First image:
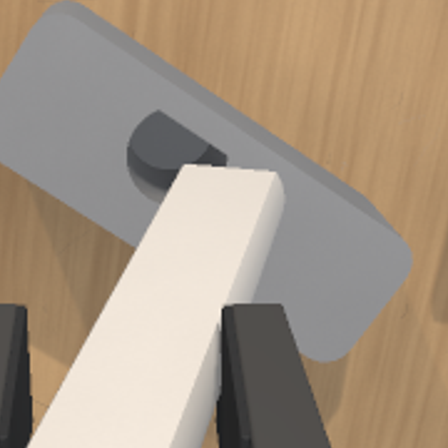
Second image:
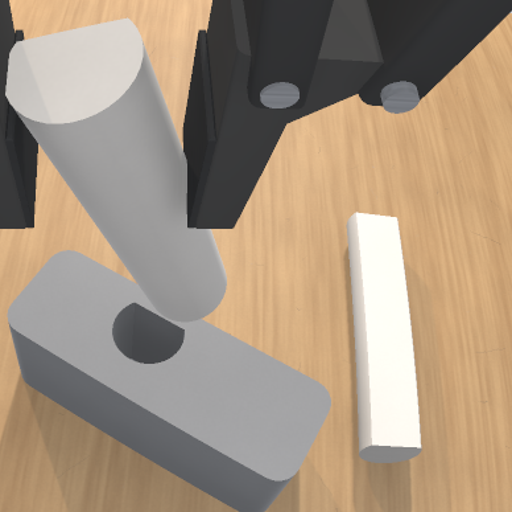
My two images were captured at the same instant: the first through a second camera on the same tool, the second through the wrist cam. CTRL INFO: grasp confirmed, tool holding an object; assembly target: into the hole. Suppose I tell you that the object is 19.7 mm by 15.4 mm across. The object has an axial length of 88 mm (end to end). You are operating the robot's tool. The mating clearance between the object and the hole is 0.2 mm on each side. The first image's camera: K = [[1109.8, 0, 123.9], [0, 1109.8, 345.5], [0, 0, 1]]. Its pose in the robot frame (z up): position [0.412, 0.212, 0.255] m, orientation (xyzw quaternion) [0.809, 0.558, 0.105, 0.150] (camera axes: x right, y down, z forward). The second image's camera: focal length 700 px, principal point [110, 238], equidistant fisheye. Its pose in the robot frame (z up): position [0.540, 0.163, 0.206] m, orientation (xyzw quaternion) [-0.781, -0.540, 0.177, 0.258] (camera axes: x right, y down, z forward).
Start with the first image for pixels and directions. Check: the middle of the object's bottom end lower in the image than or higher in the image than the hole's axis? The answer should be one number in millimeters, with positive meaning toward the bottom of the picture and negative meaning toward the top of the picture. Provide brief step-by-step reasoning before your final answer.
Tip at [228, 197], hole at [176, 157]
Gap along the axis ≈ 27.0 mm
Pushed straight in, it lands at [216, 165]
Its miss has a component of 8.1 px toward the bottom of the picture
Scale that way ≈ 5.0 px/mm
Offset = 8.1 / 5.0 = 1.6 mm
=> 1.6
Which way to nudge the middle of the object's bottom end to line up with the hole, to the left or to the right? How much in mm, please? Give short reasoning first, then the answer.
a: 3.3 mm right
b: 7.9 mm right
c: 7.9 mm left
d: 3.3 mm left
Tip at [228, 197], hole at [176, 157]
Gap along the axis ≈ 27.0 mm
Pushed straight in, it lands at [216, 165]
Its miss has a component of 40.0 px to the right
Scale that way ≈ 5.04 px/mm
Offset = 40.0 / 5.04 = 7.9 mm
=> c
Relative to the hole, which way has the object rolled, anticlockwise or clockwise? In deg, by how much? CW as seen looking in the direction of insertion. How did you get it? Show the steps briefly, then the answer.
Across its tip, its midline runs from [174, 192] to [284, 202]
Matched to the hole, that would run from [183, 165] to [273, 228]
So it's rolled about 33° anticlockwise
=> 33° anticlockwise
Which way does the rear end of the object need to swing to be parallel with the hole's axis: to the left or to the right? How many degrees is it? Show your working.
Tip at [228, 197]
50 mm back along its center line: [160, 350]
If it were straight, that would be at [262, 284]
The difference has a component of 98.3 px to the left
At about 7.29 px/mm, that's 98.3 / 7.29 = 13.5 mm
Its rear end leans asin(13.5 / 50) = 16° that way, so its tip points to the right
=> 16° right
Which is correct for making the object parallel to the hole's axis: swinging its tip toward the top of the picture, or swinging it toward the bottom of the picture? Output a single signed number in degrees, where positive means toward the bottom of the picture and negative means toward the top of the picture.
12
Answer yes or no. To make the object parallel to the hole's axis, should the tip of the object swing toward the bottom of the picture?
yes
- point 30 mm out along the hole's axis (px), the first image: [184, 191]
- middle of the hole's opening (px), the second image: [148, 331]
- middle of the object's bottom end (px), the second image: [186, 283]
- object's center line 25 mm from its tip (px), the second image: [166, 243]
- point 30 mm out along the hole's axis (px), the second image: [154, 270]
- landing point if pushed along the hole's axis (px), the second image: [177, 336]
